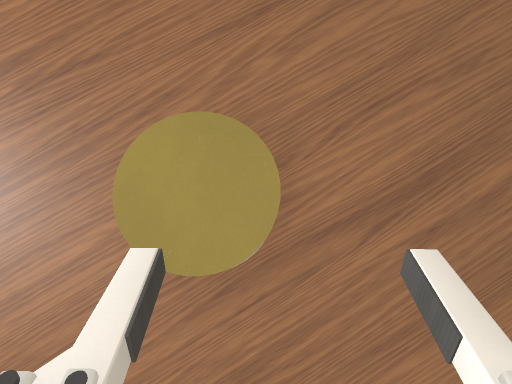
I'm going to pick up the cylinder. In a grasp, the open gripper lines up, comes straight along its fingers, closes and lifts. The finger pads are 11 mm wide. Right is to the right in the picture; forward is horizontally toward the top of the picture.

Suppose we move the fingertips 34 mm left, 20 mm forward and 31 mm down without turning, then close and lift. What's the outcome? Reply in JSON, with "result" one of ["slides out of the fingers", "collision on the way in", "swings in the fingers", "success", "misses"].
{"result": "success"}

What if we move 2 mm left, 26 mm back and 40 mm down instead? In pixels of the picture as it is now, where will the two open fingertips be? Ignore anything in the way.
(181, 317) and (366, 318)

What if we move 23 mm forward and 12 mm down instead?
(175, 201) and (385, 202)

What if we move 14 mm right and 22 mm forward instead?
(206, 198) and (436, 200)

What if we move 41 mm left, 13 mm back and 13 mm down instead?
(64, 293) and (284, 294)

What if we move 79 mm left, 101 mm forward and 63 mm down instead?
(65, 84) and (209, 84)
